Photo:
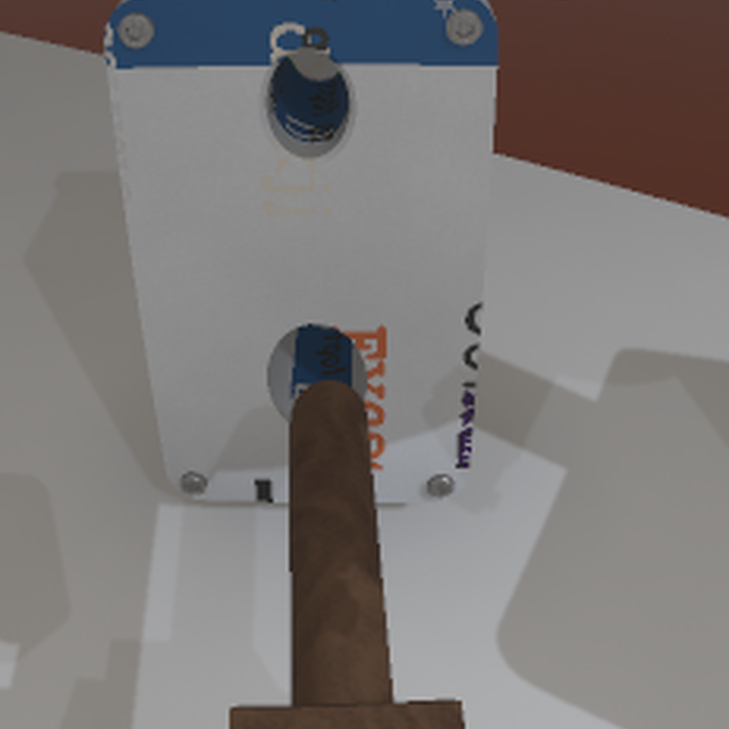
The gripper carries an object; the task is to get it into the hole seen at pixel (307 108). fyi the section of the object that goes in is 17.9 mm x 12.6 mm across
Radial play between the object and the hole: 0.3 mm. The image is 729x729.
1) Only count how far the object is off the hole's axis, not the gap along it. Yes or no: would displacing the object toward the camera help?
Yes

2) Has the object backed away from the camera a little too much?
Yes

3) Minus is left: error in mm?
8 mm

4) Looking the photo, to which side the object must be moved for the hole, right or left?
Left

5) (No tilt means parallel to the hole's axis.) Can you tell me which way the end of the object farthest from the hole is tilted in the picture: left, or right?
Right
